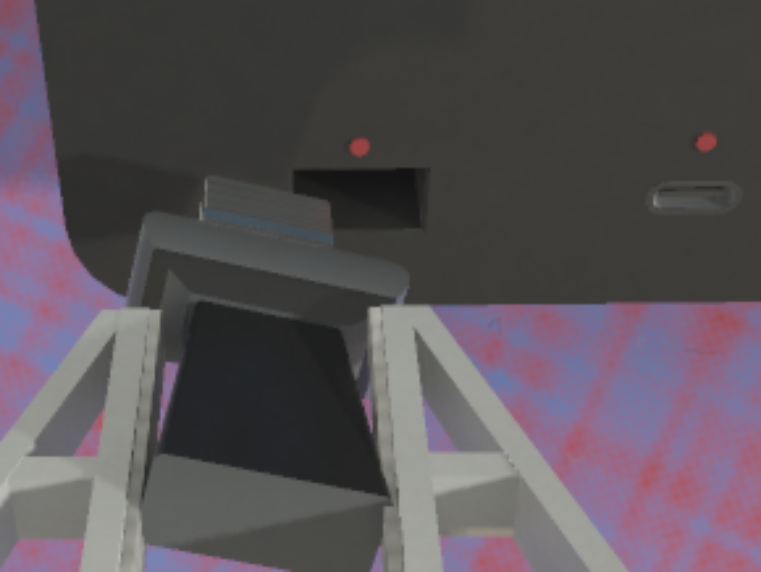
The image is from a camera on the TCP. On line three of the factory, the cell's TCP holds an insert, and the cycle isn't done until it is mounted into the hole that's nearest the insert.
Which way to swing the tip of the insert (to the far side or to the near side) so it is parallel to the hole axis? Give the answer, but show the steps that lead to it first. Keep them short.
If it were straight, the insert would be seen about 36° from end-on
It's seen about 26° from end-on
Its tail end leans 36 - 26 = 10° to the near side, so its tip points to the far side
So: near side
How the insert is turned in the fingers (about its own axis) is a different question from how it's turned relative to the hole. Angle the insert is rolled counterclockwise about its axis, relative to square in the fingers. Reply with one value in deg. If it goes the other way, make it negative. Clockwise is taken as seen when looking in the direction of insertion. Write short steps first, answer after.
Across its tip, its midline runs from [204, 201] to [318, 226]
Square in the fingers, that would run from [202, 215] to [320, 213]
So it's rolled about 15° clockwise
So: -15
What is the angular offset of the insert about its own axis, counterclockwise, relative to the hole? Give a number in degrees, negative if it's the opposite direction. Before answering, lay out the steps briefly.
Across its tip, its midline runs from [204, 201] to [318, 226]
Matched to the hole, that would run from [202, 215] to [320, 212]
So it's rolled about 15° clockwise
So: -15
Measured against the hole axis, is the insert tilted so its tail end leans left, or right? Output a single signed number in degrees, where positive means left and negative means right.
-1
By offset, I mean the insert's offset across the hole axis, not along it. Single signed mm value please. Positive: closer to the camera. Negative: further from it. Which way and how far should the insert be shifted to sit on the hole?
-6.2
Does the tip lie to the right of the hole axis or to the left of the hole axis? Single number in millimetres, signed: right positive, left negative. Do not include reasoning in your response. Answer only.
-10.0
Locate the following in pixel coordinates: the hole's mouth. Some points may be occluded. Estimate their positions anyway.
[358, 202]
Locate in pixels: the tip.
[261, 214]
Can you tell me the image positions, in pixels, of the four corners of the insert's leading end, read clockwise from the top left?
[210, 175], [325, 200], [311, 251], [197, 227]
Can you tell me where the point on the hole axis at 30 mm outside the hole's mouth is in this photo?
[371, 391]
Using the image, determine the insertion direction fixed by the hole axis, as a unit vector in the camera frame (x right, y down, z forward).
[0.01, -0.66, 0.75]
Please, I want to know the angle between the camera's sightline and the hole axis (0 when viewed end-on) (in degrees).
36 deg
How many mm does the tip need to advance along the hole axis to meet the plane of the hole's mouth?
10.3 mm
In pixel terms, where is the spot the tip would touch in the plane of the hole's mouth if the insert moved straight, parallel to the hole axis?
[262, 156]
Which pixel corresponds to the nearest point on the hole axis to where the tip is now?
[362, 260]
